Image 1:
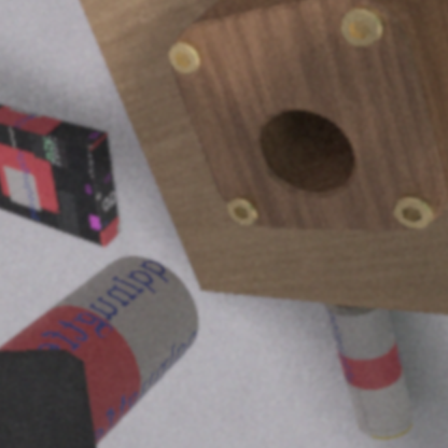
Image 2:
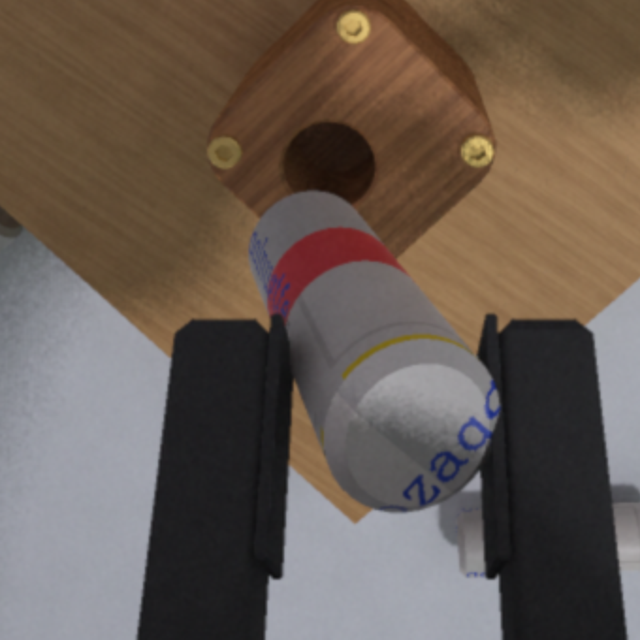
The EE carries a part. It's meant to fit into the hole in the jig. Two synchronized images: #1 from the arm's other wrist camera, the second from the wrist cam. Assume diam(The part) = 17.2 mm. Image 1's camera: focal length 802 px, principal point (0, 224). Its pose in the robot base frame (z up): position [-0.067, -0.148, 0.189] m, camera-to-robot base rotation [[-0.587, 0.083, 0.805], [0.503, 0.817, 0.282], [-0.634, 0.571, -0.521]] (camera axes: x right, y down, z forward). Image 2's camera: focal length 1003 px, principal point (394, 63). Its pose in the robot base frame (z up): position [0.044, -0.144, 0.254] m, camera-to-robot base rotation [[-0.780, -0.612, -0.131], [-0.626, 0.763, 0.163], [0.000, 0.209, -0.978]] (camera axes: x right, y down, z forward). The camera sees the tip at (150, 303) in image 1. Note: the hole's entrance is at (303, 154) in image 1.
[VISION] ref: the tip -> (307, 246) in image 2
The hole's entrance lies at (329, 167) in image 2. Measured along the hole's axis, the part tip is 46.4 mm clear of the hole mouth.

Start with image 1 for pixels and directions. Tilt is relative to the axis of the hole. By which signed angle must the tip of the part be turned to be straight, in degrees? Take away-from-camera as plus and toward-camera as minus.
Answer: -15°
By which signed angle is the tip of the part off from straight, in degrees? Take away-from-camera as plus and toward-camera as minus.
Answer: +15°
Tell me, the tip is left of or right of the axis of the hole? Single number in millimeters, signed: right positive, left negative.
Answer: -3
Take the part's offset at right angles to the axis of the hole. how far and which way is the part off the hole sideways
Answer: 3 mm left
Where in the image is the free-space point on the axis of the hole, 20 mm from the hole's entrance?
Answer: (251, 217)
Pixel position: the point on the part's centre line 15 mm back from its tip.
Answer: (98, 350)
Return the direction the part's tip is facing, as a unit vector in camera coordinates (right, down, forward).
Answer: [0.61, -0.36, 0.70]
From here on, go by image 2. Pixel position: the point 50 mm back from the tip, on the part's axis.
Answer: (404, 411)
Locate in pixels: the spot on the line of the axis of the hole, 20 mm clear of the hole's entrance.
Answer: (321, 204)
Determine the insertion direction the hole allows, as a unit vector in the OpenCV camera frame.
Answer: [0.00, -0.21, 0.98]
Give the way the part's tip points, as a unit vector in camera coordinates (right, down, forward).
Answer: [-0.27, -0.14, 0.95]
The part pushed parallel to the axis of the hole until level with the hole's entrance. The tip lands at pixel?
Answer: (327, 151)
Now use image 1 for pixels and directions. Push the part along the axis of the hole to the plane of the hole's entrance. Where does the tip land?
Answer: (287, 145)
